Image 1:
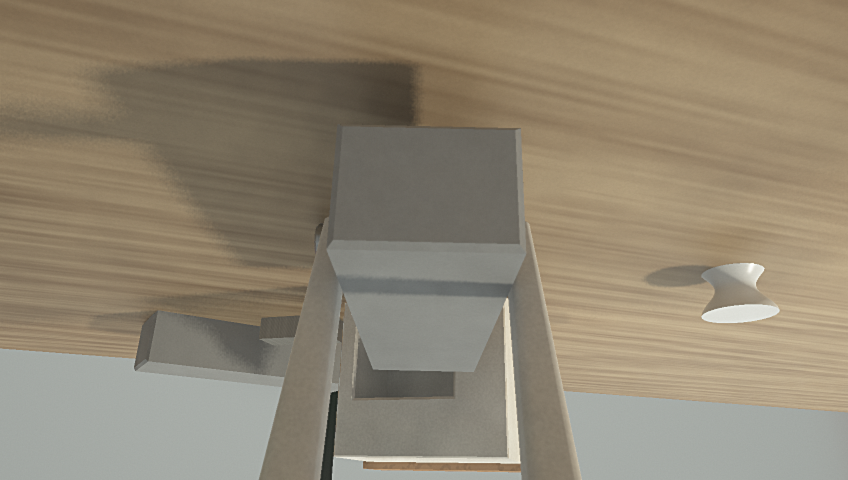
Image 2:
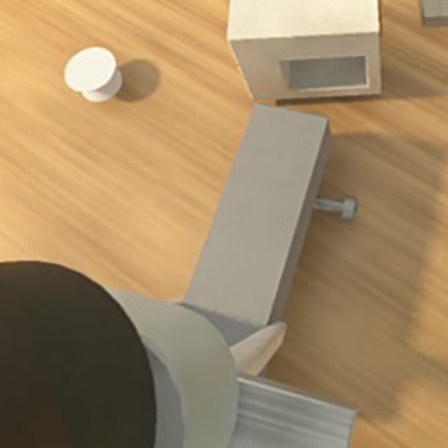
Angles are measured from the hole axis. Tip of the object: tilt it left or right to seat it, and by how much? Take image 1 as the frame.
Right by 16°
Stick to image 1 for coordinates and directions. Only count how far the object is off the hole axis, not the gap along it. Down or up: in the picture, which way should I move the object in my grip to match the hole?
down
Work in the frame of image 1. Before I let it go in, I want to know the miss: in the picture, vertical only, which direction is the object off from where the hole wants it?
Up
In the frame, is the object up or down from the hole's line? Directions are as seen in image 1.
It's up from the line in the frame.
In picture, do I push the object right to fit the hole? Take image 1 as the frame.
No
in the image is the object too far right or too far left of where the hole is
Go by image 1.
too far right
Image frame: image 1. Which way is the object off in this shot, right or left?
It's off to the right.
